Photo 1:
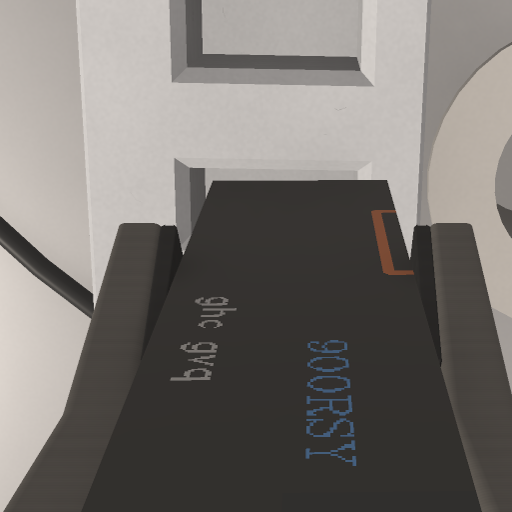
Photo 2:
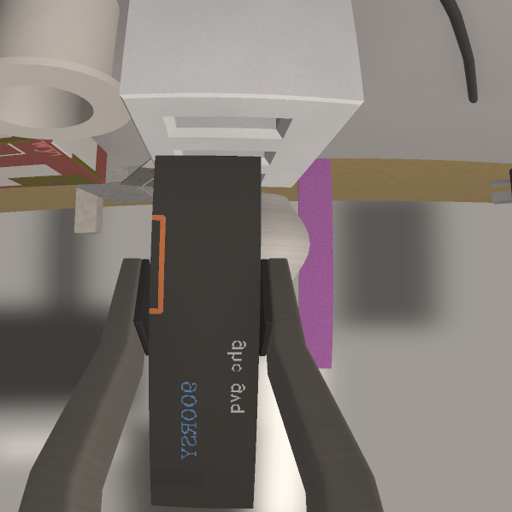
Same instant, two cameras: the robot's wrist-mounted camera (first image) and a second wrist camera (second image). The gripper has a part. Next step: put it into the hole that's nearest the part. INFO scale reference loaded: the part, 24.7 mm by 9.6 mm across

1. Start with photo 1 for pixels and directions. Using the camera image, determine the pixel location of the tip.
(300, 212)
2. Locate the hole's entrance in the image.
(272, 206)
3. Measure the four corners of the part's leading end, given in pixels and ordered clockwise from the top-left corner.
(212, 180), (387, 179), (385, 243), (215, 244)
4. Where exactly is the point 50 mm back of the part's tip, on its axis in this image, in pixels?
(292, 380)
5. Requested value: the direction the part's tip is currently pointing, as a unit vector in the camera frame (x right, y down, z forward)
[-0.02, -0.31, 0.95]
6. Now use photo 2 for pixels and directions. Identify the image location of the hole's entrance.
(227, 127)
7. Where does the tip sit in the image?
(208, 161)
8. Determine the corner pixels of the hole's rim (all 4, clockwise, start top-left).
(172, 119), (282, 121), (276, 136), (176, 134)
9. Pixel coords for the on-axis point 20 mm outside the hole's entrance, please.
(226, 208)
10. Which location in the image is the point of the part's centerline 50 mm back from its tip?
(204, 370)
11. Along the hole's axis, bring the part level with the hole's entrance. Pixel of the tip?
(209, 129)
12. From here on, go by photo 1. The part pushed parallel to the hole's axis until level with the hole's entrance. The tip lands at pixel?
(301, 196)
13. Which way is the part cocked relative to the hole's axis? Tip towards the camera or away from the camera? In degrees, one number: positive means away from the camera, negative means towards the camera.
-1.1
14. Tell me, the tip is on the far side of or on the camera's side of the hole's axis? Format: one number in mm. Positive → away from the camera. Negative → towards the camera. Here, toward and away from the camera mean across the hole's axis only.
-2
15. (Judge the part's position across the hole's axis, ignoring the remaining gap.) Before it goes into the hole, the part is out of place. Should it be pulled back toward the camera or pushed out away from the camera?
Pushed out
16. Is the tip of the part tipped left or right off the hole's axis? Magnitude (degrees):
left, 0.9°
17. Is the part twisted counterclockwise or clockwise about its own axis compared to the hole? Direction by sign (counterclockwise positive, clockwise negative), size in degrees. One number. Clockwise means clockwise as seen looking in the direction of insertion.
1.2
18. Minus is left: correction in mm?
-4 mm
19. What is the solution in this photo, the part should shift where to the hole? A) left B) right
A
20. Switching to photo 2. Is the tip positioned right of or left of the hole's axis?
left
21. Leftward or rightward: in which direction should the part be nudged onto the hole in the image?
Rightward
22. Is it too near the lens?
No
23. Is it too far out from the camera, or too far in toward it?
Too far out from the camera, 2 mm.
